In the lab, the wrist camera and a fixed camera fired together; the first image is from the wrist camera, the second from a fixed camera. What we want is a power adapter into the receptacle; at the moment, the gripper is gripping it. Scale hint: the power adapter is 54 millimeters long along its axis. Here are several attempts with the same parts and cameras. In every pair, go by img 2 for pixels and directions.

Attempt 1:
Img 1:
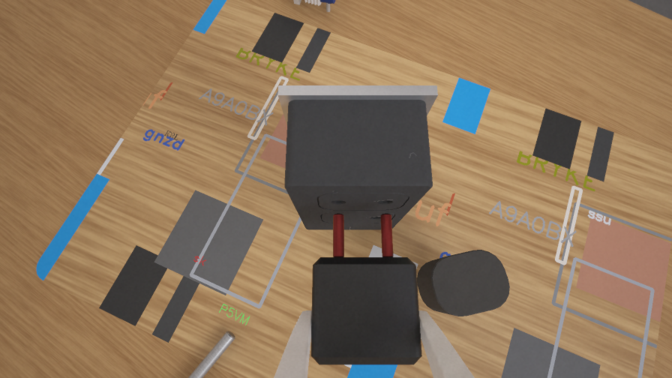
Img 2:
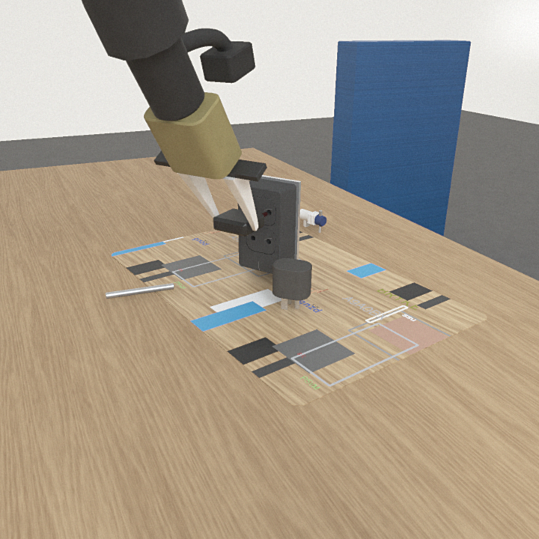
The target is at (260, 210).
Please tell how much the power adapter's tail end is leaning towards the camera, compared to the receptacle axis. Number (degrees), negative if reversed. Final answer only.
0.0
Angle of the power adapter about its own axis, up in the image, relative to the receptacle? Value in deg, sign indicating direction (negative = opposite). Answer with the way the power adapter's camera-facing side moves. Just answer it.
0.0
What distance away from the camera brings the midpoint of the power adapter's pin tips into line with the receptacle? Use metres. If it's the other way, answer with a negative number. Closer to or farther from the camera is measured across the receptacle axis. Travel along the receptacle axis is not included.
0.000
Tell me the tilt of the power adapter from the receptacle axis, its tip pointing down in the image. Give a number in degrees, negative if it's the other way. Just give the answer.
0.0
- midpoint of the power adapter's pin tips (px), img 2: (258, 212)
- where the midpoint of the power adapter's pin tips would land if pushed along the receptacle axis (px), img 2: (260, 210)

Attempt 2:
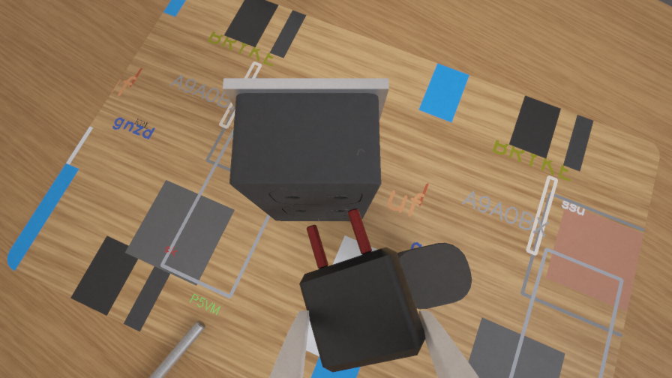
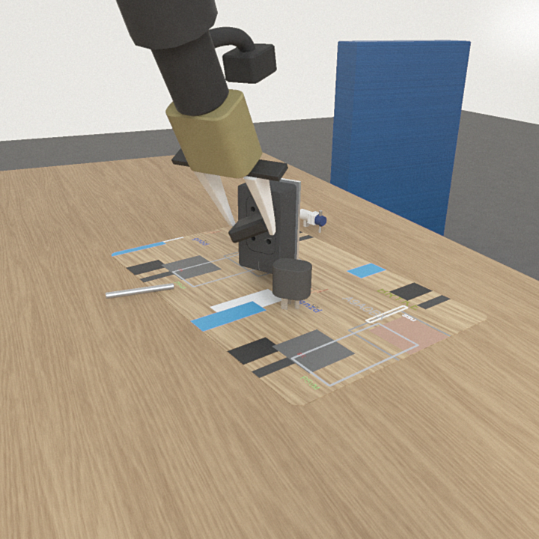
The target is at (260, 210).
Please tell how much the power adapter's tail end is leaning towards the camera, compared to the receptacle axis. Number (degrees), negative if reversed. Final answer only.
15.1
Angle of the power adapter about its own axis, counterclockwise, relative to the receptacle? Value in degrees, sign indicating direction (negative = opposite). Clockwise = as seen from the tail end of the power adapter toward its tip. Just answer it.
25.0
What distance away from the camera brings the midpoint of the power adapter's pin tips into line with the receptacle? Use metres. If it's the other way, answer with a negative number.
0.005
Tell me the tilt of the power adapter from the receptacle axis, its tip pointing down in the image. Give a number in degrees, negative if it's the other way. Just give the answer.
-9.1
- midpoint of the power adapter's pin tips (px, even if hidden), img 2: (261, 214)
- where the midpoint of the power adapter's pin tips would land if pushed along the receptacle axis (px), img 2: (265, 212)

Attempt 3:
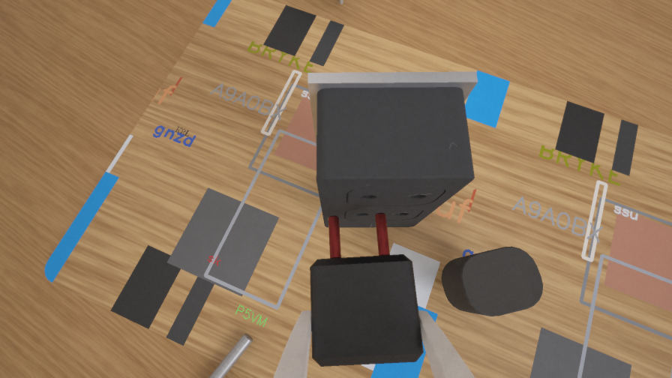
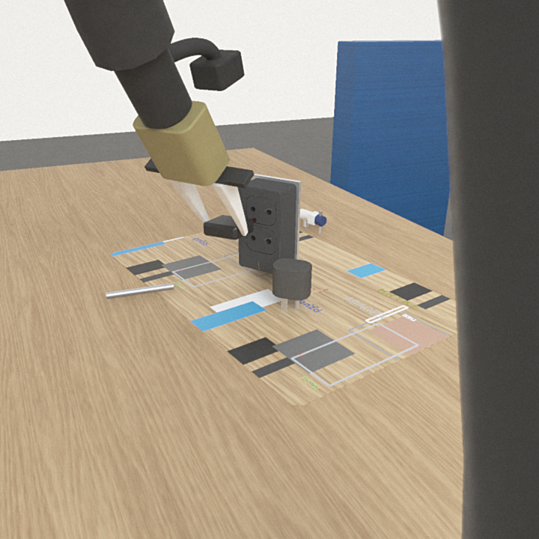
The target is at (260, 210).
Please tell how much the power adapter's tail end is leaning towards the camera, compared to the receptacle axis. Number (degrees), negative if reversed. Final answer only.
3.6
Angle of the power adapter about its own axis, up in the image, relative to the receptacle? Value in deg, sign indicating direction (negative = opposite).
2.4
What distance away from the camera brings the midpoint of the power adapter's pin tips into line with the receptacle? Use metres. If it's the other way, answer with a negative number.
-0.016
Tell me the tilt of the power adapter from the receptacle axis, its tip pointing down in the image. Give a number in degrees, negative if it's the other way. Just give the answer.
1.1
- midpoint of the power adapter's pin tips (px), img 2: (246, 218)
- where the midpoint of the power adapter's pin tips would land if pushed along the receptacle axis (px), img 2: (249, 217)

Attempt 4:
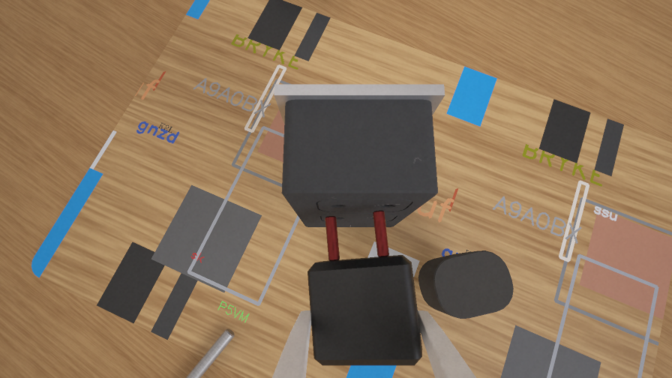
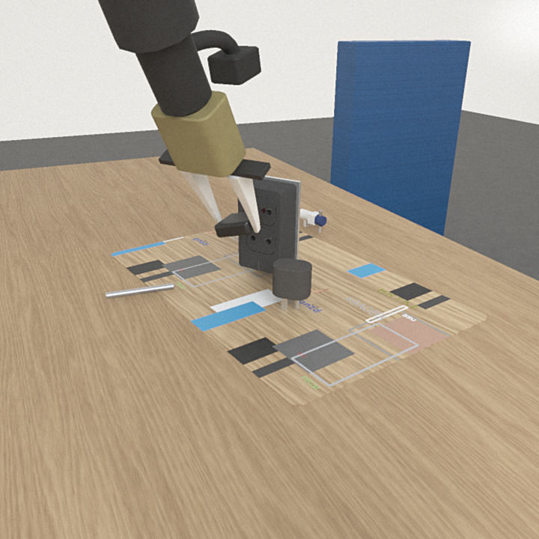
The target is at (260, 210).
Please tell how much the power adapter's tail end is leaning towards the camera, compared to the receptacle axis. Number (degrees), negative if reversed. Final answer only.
2.3
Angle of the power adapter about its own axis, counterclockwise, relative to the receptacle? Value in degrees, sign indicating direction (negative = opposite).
15.0
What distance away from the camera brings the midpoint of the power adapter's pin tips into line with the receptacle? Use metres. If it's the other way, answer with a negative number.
-0.003
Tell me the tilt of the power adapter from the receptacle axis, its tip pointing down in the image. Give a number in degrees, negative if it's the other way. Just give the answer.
-6.2
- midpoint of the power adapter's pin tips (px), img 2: (256, 211)
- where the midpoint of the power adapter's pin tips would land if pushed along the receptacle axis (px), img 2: (257, 210)

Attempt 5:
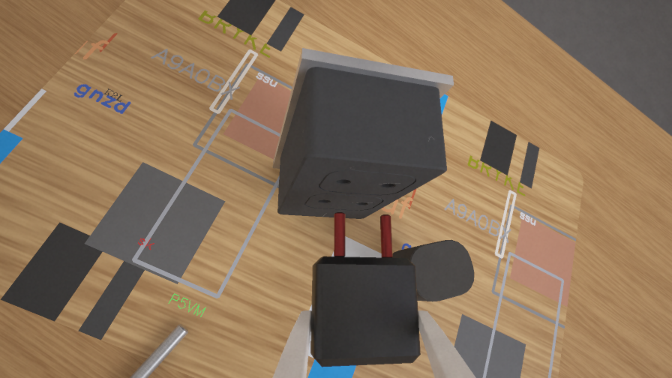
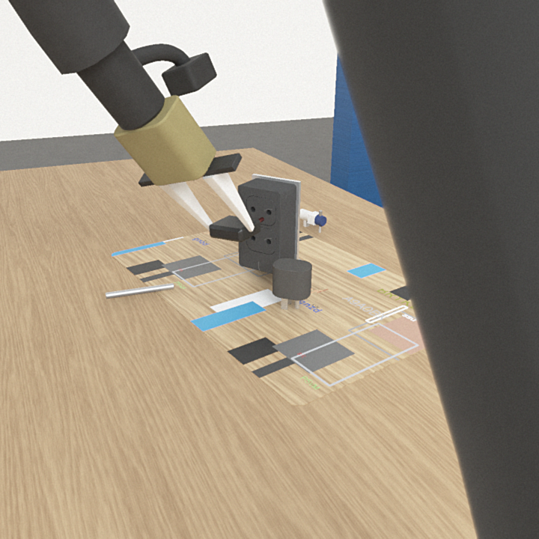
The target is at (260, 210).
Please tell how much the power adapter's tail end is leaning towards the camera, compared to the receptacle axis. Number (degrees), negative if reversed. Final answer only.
-0.5
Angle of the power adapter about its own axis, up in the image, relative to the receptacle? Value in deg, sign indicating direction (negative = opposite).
3.6
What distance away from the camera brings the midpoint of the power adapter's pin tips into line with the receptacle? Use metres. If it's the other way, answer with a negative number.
-0.002
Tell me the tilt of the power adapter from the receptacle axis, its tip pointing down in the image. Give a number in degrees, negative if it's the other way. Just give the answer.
-0.4
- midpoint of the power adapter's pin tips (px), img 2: (254, 217)
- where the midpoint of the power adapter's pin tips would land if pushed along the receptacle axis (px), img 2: (260, 214)

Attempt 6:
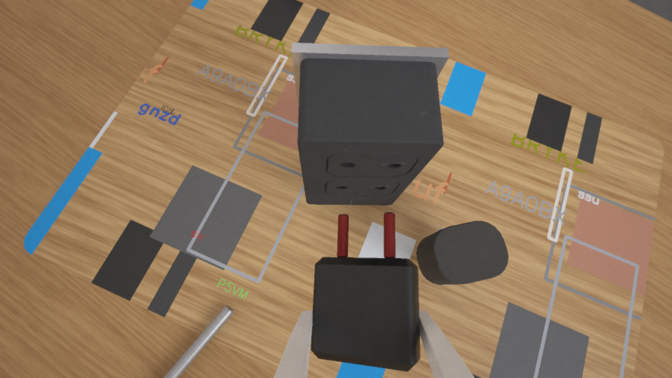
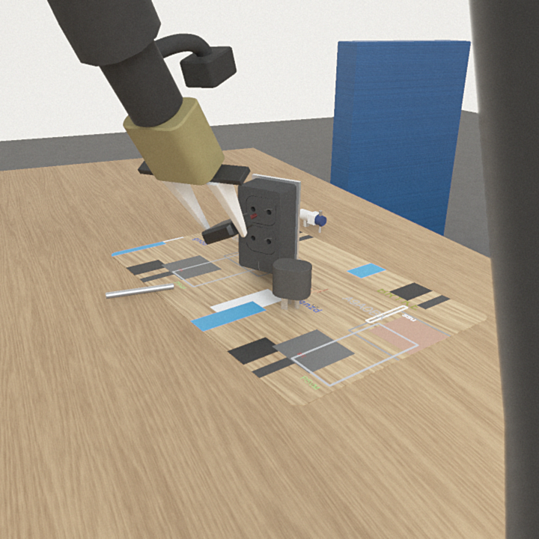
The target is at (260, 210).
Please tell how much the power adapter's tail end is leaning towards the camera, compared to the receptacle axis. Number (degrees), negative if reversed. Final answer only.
-2.9
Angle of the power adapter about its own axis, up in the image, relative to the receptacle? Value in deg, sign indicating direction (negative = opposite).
25.5
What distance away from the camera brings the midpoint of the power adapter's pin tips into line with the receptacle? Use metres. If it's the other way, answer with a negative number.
-0.003
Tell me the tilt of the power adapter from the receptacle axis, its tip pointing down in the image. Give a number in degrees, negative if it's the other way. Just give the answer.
-1.2
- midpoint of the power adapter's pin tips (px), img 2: (248, 217)
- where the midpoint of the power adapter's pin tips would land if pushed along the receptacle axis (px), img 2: (258, 212)
